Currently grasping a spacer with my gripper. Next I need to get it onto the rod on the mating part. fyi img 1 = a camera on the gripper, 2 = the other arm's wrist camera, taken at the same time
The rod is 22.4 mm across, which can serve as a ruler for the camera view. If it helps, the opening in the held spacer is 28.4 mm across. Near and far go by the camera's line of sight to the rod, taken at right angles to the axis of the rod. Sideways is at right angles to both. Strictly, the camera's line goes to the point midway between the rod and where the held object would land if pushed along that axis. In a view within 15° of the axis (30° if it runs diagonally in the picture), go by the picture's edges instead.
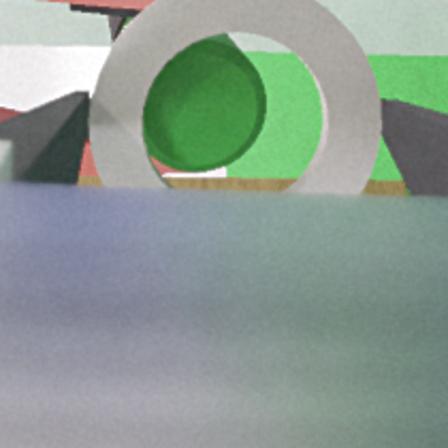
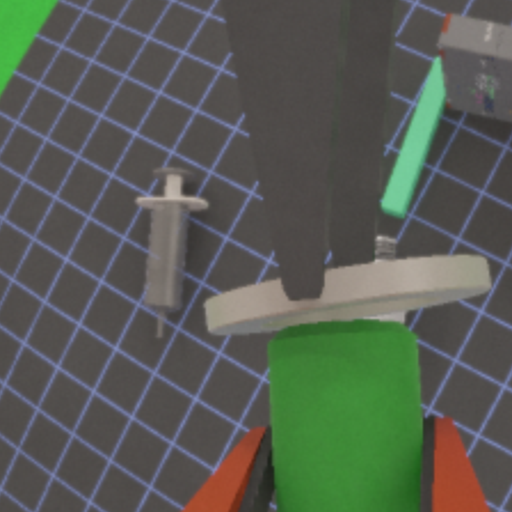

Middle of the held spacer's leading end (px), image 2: x=350, y=313
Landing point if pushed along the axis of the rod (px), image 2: x=351, y=330
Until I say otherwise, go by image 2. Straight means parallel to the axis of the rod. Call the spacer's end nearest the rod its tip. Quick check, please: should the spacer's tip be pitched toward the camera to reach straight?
Yes
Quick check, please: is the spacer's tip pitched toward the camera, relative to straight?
No
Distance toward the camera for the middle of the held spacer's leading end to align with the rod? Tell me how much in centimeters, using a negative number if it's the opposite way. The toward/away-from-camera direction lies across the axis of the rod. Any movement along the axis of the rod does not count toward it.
0.46
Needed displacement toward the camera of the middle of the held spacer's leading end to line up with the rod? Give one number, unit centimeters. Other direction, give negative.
0.46
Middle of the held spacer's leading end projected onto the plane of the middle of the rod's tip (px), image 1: x=229, y=115
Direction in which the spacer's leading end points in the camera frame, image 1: [0.02, -0.17, 0.99]
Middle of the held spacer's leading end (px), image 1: x=232, y=120
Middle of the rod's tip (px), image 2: x=341, y=327
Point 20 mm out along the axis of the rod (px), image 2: x=334, y=198
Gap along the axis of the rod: 0.28 cm
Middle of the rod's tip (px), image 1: x=199, y=110
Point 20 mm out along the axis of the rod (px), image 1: x=218, y=147
